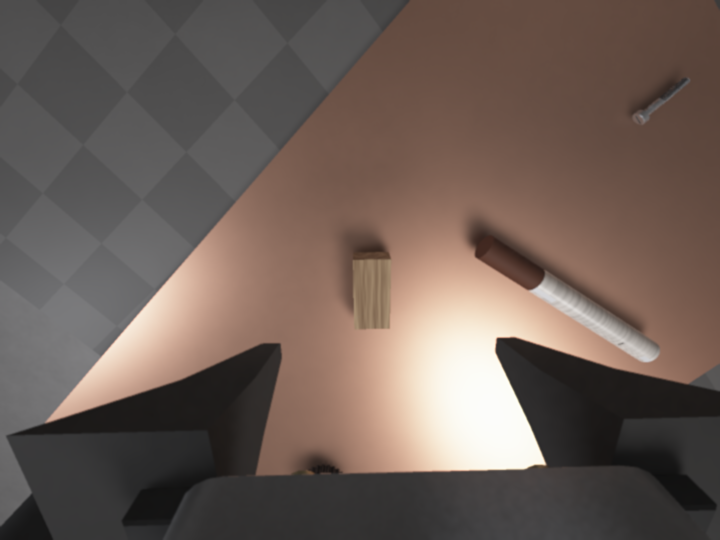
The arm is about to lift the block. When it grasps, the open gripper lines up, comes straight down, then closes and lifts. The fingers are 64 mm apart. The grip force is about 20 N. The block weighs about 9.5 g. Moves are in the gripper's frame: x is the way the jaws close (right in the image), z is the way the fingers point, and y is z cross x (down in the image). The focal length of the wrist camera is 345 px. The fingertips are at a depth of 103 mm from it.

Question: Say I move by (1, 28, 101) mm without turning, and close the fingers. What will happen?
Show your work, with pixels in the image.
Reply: Open fingertips: (322, 298) and (428, 295)
Their height above the table: 18 mm
Way in: clear.
Between the pads: nothing. They close 2 mm short of it.
Answer: The fingers miss it, and close on air.

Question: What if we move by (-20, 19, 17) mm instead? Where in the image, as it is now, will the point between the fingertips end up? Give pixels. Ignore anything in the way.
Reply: (329, 367)

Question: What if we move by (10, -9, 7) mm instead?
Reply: (419, 310)

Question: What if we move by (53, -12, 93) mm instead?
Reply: (470, 233)

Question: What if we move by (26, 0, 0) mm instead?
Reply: (475, 344)

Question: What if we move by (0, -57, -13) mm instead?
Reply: (394, 141)

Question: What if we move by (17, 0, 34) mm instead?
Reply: (424, 299)

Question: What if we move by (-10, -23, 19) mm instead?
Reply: (352, 254)

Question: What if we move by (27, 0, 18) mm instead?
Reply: (462, 317)
